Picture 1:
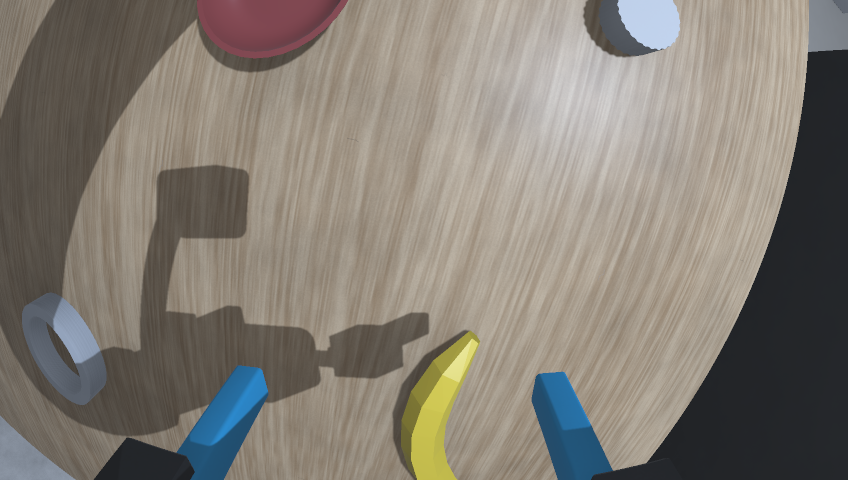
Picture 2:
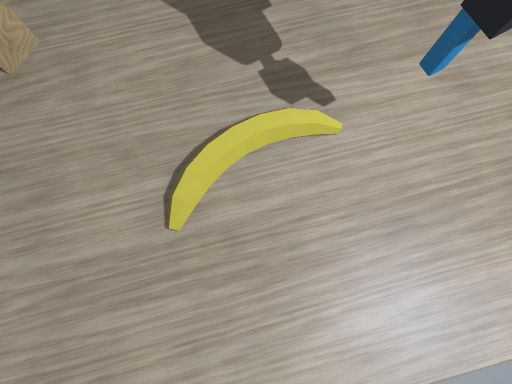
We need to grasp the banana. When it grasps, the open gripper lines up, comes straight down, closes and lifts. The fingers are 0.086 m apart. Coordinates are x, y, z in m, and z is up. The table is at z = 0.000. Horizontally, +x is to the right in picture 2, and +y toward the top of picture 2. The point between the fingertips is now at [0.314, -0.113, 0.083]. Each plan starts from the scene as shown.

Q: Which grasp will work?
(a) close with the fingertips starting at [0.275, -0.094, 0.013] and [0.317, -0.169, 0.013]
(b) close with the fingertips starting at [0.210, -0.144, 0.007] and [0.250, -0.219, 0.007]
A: (b)

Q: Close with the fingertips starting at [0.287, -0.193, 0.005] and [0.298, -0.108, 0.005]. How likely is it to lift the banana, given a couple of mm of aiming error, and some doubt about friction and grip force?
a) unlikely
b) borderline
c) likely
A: c

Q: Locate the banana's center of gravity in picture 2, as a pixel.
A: [243, 148]

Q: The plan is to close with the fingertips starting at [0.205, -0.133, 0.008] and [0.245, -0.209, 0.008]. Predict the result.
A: It's held firmly, and lifts cleanly.

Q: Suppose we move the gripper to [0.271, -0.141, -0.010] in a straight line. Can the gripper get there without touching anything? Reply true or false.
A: false
